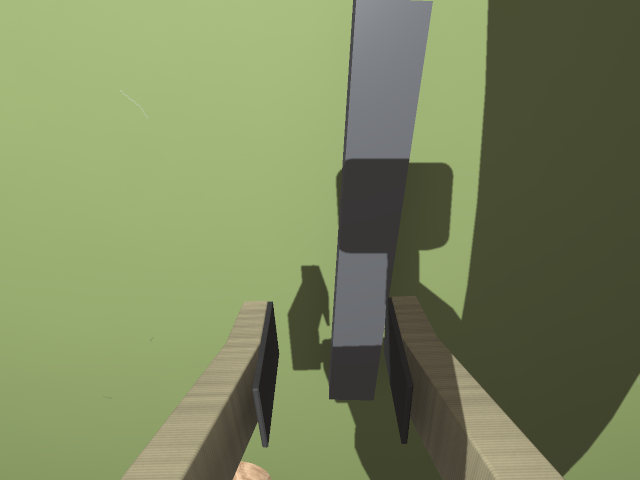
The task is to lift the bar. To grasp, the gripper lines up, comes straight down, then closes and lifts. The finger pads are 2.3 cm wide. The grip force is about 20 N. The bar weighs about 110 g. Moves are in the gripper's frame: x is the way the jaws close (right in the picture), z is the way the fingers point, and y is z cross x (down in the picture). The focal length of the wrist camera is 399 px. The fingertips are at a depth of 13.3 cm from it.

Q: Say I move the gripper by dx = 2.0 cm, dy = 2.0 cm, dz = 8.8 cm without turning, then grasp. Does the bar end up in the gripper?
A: Yes

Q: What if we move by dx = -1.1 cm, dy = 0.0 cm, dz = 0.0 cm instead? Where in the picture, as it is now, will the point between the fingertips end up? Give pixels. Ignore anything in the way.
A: (296, 327)

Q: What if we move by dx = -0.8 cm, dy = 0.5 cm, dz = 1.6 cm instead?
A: (309, 306)

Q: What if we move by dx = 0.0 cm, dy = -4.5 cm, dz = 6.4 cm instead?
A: (323, 139)

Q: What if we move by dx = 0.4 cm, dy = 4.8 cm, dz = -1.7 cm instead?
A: (345, 463)

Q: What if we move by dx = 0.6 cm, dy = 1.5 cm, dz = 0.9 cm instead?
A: (348, 339)

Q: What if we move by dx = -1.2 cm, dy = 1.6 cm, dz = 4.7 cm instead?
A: (303, 283)

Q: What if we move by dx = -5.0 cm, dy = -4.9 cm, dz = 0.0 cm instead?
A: (145, 196)

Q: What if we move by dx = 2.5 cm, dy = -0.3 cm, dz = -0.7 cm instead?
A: (409, 331)
